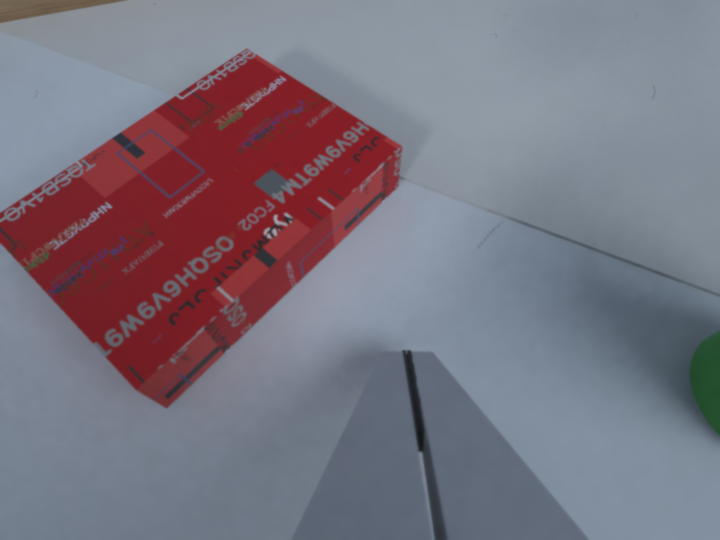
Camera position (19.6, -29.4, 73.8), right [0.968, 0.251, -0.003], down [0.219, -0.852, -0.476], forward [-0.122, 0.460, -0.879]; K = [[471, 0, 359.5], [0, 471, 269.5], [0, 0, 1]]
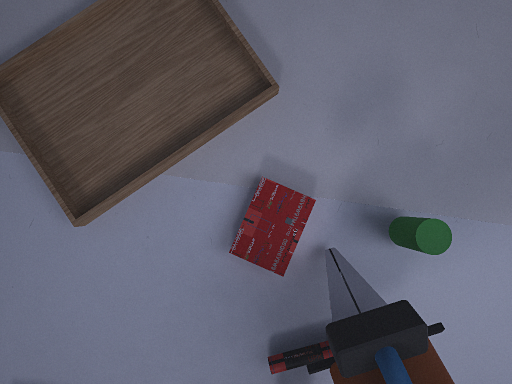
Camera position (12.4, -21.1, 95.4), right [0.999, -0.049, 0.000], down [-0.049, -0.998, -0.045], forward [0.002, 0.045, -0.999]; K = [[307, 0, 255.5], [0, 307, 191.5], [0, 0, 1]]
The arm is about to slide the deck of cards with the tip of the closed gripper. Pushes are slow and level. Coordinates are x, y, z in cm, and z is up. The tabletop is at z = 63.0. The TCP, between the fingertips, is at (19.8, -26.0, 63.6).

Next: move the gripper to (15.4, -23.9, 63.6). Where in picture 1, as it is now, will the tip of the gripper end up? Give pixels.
(255, 242)

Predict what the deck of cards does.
It slides along with almost no turn.

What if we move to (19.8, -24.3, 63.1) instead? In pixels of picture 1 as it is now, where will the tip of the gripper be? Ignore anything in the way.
(418, 302)
